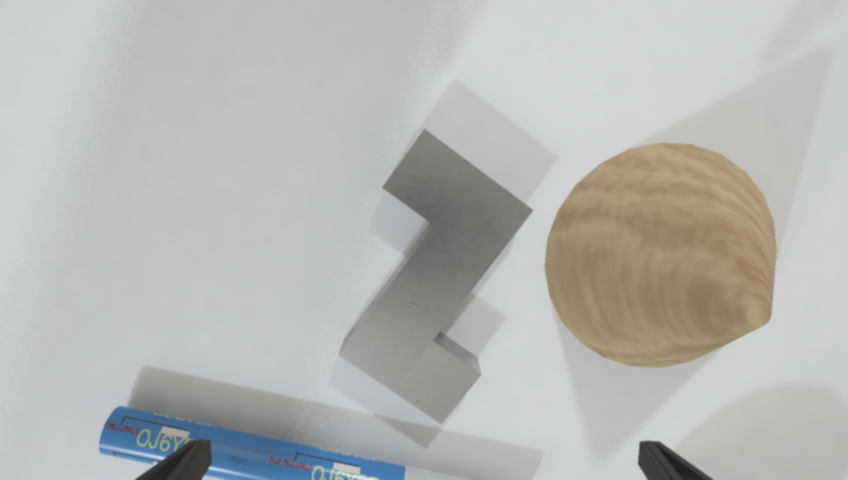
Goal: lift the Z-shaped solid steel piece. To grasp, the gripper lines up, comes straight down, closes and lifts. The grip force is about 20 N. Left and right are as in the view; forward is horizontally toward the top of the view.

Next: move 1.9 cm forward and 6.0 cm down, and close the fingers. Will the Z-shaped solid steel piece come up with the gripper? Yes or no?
No
